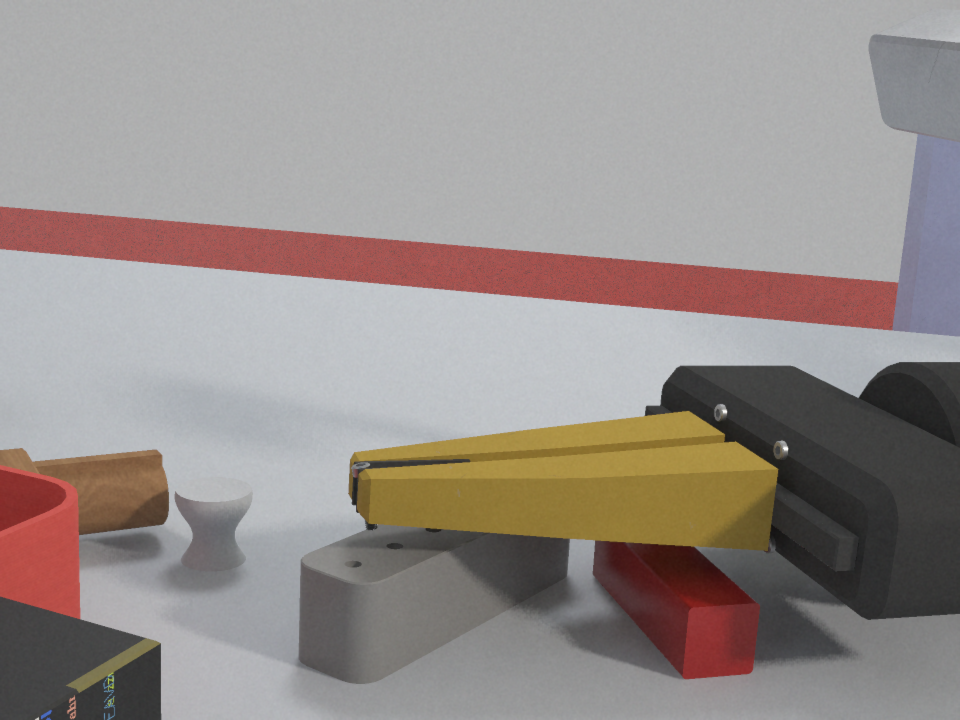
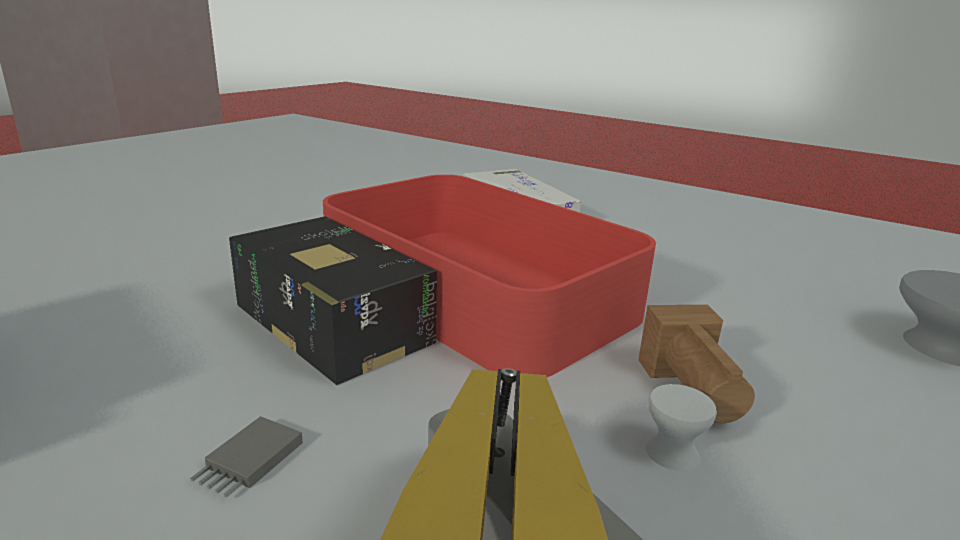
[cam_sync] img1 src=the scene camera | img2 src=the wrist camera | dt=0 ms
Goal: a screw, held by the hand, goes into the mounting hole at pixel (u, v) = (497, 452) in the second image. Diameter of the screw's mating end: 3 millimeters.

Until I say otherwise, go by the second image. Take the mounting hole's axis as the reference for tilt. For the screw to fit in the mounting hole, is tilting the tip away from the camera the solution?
Yes
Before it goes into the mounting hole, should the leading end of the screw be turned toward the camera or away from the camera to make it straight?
away
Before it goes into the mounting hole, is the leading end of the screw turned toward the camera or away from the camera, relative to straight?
toward
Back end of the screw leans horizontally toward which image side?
Right
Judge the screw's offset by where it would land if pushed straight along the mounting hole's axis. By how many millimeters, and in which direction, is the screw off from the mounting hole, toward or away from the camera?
6.0 mm away from the camera
